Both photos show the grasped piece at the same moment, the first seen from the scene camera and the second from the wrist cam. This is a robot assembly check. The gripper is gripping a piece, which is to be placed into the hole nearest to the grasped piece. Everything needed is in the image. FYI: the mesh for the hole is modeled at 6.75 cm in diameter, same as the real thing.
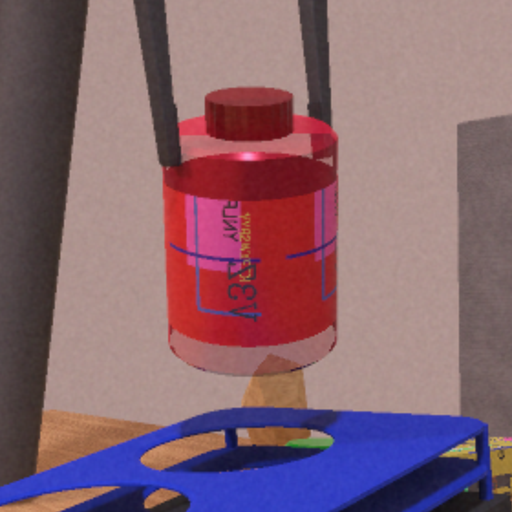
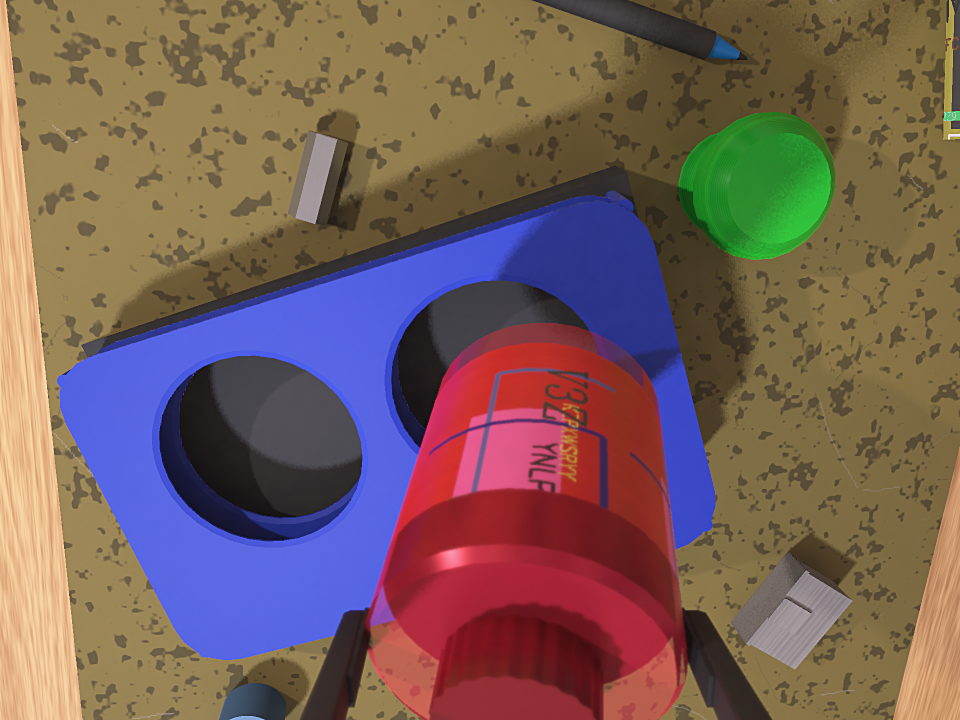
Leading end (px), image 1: (253, 343)
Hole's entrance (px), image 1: (237, 445)
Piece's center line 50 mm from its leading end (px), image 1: (251, 209)
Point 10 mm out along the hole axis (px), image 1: (235, 417)
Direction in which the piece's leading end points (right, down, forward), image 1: [0.00, 0.96, 0.29]
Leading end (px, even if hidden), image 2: (546, 415)
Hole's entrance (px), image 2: (497, 385)
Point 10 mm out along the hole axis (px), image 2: (496, 397)
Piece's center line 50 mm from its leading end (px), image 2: (532, 553)
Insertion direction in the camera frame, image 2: [0.03, -0.32, 0.95]
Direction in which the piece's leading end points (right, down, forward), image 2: [0.13, -0.53, 0.83]
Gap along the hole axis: 3.3 cm
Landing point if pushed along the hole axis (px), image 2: (540, 373)
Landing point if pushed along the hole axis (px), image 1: (261, 436)
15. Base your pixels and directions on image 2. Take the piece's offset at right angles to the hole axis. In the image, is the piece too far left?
No
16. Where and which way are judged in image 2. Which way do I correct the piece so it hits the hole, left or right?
left
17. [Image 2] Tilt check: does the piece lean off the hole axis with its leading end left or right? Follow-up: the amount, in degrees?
Right, 7°
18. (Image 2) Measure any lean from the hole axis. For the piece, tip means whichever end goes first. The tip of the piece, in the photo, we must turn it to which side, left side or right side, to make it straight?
left
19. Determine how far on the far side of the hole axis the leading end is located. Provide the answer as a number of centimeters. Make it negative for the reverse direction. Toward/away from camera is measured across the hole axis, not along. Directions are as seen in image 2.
-0.3
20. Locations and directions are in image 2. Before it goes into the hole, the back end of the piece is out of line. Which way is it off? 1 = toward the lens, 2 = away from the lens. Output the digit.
2
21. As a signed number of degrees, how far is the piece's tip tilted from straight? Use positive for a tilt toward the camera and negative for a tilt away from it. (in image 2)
+14°
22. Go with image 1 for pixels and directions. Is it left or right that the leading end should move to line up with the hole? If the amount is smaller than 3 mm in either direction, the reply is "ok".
Left
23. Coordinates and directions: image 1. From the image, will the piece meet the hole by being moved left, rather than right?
Yes
